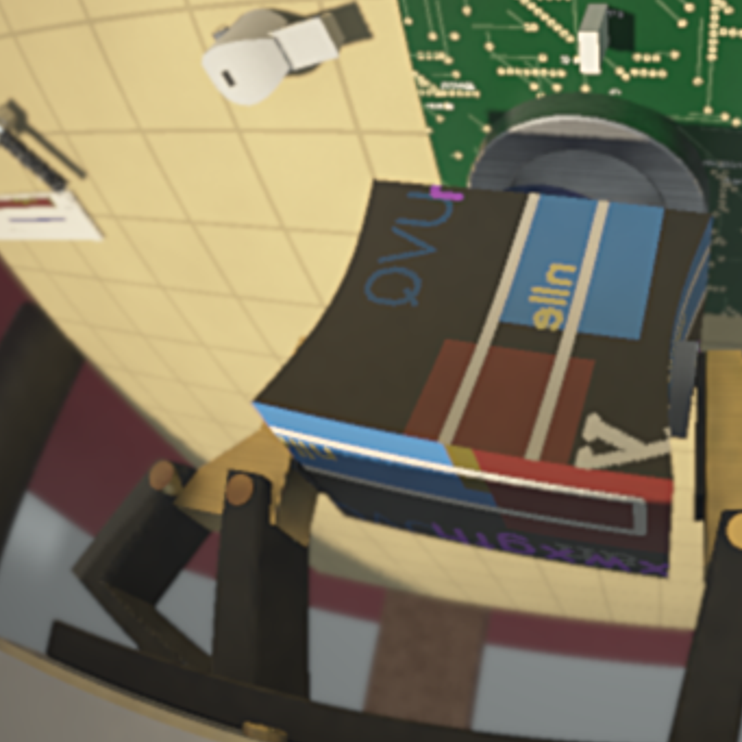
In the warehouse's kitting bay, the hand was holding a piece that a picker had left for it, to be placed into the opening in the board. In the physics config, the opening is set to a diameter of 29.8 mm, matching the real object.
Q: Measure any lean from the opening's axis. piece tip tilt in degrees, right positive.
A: 3.3
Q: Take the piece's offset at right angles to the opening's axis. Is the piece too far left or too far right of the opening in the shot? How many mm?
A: Left, 4.2 mm
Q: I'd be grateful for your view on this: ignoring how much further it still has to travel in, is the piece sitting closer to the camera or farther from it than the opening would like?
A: closer
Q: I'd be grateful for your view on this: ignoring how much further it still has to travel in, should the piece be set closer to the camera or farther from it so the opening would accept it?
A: farther
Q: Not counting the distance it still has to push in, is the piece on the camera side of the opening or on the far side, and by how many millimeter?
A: On the camera side, 4.2 mm.
